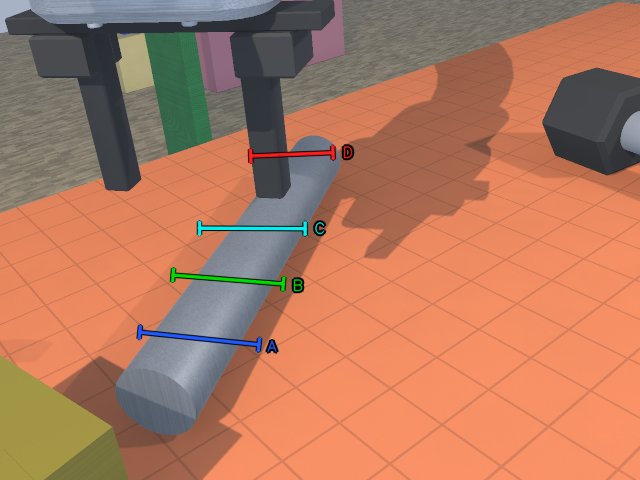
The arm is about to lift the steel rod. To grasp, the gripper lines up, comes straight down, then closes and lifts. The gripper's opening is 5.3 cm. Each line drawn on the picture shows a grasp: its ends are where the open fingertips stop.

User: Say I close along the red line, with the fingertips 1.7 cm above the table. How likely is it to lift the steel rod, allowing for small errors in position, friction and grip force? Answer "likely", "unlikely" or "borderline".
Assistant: unlikely
